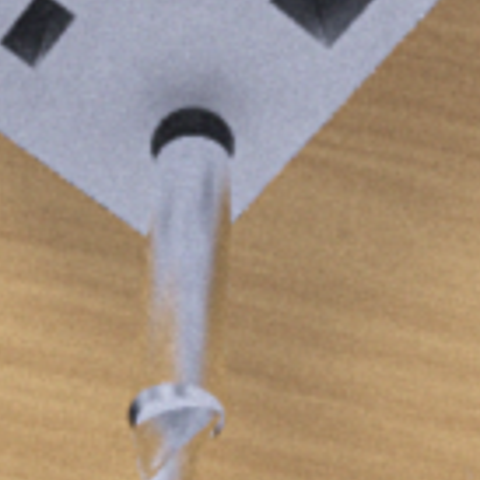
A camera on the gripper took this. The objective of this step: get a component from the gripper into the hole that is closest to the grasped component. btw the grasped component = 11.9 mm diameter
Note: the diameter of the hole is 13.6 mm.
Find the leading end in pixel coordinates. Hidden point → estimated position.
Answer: (194, 164)
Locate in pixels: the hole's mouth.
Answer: (192, 146)
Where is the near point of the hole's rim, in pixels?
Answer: (191, 107)
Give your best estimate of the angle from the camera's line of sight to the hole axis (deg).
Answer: 23°
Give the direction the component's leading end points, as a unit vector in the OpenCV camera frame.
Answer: [0.07, -0.64, 0.77]
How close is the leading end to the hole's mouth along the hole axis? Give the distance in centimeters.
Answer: 1.01 cm
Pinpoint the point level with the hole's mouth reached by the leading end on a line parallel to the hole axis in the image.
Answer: (193, 139)
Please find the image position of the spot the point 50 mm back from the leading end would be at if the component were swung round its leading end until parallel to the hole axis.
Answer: (199, 329)
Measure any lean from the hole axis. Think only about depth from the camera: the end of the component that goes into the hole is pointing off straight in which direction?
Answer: Toward the camera
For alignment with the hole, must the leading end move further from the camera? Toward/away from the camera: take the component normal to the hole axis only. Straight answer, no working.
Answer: Yes
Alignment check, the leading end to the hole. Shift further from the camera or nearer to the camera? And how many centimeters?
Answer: Further, 0.12 cm
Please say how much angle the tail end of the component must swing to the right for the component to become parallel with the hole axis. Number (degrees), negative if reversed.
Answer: 3
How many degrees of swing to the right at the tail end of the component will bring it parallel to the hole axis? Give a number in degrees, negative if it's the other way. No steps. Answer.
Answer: 3
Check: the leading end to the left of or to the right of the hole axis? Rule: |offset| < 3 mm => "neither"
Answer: neither
